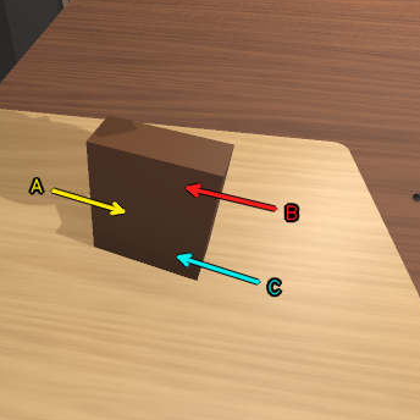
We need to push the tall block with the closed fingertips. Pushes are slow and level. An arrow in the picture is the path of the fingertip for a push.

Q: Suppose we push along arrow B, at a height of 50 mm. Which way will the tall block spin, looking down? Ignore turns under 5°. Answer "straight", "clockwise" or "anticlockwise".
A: straight
